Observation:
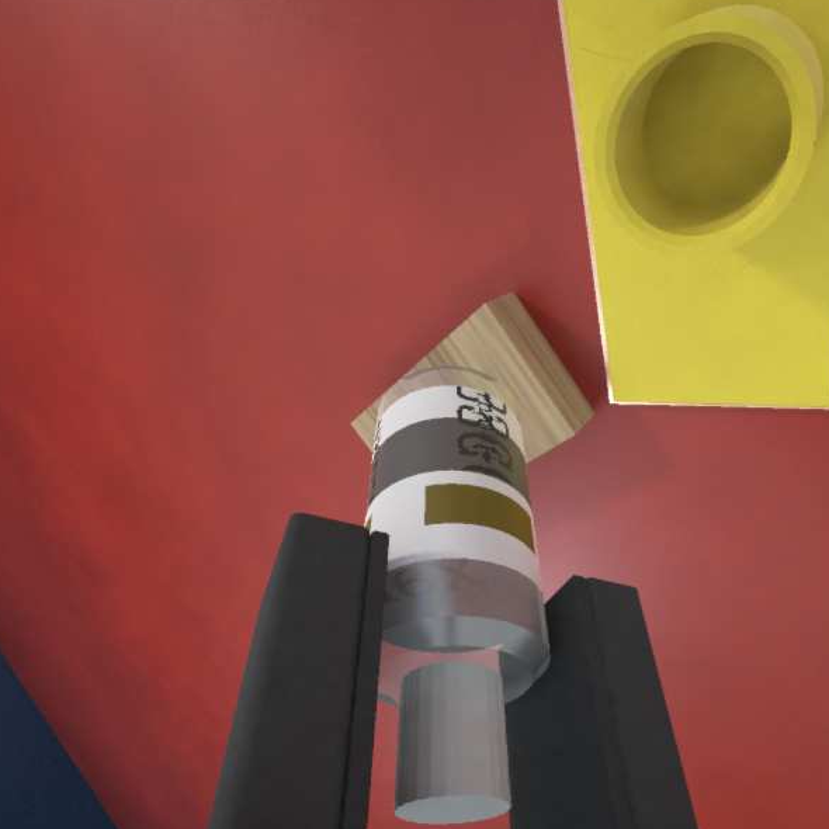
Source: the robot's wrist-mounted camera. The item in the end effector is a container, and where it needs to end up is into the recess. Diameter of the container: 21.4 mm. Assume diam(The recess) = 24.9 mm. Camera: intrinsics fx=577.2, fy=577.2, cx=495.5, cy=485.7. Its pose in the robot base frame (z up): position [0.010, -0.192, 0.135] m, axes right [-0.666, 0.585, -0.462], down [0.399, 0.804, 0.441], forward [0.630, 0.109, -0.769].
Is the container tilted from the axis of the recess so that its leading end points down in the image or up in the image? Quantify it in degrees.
6 deg up
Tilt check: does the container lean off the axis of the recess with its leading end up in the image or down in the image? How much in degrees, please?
6 deg up
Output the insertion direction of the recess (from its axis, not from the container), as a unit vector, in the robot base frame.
[-0.11, -0.17, -0.98]
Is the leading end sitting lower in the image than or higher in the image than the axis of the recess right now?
Lower
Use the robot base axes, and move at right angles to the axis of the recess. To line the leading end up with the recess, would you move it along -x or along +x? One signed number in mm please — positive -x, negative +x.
38.6
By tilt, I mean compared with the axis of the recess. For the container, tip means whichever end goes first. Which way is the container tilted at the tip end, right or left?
Left
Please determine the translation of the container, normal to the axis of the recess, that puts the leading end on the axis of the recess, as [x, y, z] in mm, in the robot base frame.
[-38.6, -3.7, 5.0]
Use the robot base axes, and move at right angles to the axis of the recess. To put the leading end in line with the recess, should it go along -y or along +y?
-y
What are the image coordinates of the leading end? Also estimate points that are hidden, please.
(449, 414)
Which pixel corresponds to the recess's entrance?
(695, 150)
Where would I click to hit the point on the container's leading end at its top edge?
(445, 368)
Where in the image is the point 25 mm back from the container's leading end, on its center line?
(450, 547)
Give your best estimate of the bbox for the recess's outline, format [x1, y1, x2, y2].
[612, 43, 790, 238]
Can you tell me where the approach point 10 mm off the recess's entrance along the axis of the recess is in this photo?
(681, 167)
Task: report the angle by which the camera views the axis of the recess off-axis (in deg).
14
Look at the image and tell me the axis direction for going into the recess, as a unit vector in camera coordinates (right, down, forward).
[0.43, -0.61, 0.67]
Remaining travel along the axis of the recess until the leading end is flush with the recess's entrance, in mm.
Unclear when looking along the axis: probably 29 to 40 mm. A look from the side would help.
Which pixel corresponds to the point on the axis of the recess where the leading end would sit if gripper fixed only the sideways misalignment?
(630, 226)
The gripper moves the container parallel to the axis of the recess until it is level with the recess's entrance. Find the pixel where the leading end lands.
(535, 318)
